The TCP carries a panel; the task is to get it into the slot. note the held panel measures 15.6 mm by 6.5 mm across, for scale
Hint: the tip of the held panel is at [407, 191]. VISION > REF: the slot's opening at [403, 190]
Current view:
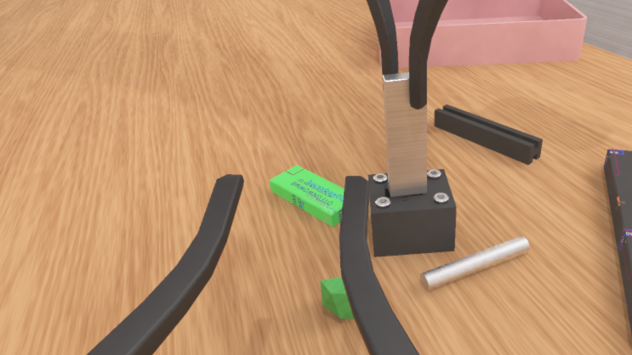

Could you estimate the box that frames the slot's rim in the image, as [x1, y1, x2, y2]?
[384, 184, 423, 196]
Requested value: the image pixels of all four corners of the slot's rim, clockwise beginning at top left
[384, 187], [421, 184], [423, 193], [385, 196]
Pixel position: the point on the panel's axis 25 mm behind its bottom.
[406, 140]
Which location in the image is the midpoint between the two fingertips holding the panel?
[404, 101]
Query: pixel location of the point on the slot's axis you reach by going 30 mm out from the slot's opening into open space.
[401, 129]
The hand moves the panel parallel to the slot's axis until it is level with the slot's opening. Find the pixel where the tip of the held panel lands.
[407, 193]
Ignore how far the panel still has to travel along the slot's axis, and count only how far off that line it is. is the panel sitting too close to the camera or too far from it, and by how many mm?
too close to the camera, 2 mm
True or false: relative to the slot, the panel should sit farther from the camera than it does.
True
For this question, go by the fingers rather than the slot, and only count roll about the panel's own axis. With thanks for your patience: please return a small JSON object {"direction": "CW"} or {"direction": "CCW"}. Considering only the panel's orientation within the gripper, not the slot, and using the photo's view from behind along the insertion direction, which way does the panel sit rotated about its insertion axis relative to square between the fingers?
{"direction": "CW"}
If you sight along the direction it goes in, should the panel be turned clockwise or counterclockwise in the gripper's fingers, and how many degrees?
Counterclockwise, 31 degrees
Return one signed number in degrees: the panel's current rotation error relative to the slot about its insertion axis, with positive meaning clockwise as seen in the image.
-5
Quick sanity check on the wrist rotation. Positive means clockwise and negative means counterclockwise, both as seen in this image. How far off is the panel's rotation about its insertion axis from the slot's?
-5°
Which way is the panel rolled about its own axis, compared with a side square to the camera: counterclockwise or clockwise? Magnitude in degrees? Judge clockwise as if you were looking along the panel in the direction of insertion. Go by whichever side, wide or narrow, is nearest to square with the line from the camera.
10° counterclockwise
